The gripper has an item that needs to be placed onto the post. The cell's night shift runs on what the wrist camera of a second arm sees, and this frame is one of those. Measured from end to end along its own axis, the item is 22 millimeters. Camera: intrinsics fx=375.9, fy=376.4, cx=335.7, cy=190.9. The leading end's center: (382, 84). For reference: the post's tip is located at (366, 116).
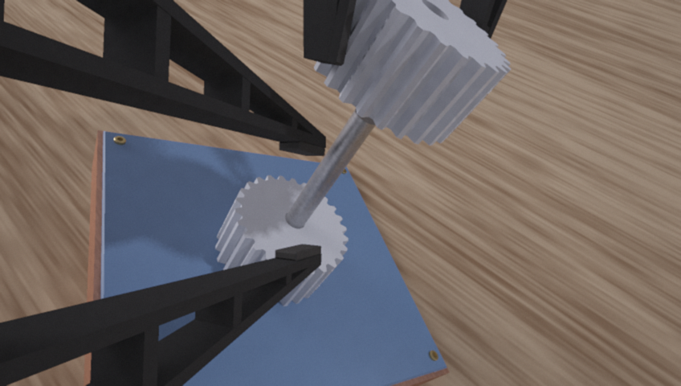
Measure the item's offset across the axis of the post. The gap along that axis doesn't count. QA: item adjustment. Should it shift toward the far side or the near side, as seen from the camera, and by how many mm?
Far side, 1.2 mm
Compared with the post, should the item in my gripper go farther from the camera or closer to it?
It should go farther from the camera.
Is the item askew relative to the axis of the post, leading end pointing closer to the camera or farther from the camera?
Farther
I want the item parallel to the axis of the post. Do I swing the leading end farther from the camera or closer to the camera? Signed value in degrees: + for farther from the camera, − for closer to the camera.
-3.2
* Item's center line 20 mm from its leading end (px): (430, 17)
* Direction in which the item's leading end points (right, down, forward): [-0.48, 0.62, 0.62]
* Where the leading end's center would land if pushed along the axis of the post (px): (362, 115)
